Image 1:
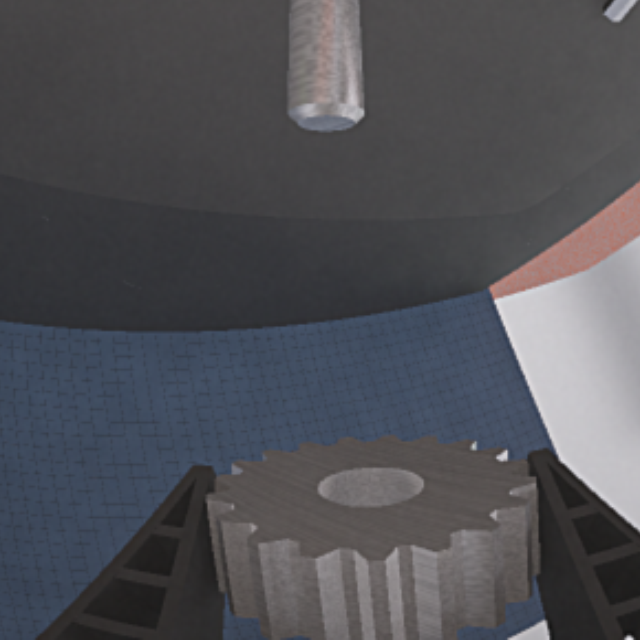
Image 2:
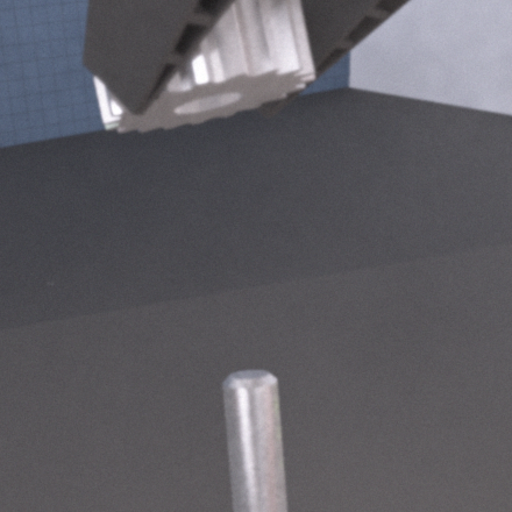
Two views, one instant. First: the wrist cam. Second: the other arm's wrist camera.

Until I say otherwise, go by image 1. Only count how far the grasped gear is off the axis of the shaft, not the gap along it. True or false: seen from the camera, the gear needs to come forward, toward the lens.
True
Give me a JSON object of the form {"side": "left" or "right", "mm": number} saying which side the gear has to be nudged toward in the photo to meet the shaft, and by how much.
{"side": "left", "mm": 3.3}
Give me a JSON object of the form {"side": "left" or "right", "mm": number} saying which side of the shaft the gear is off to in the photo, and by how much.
{"side": "right", "mm": 3.3}
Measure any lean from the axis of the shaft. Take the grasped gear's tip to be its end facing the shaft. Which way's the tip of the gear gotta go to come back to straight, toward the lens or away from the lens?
Away
